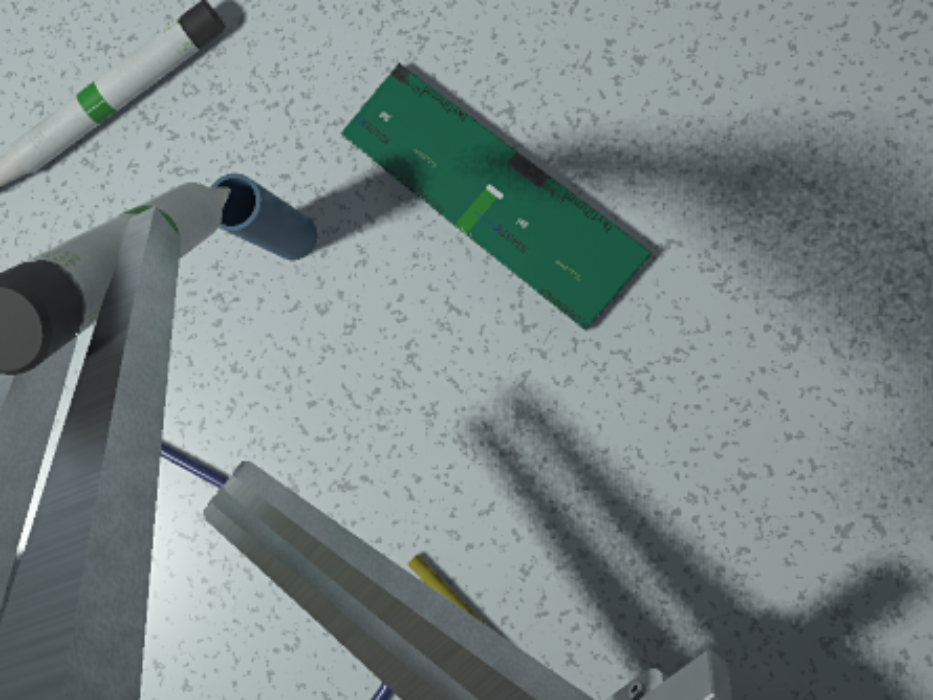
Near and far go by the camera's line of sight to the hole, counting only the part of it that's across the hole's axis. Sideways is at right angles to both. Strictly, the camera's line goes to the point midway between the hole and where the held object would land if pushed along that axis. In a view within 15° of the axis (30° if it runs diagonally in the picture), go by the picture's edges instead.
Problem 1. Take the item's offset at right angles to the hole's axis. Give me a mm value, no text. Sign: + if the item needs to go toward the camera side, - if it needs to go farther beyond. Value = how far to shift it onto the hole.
-6.7

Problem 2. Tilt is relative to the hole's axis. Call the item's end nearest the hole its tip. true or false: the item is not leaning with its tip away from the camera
false

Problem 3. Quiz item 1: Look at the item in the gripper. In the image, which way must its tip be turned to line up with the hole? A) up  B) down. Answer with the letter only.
B
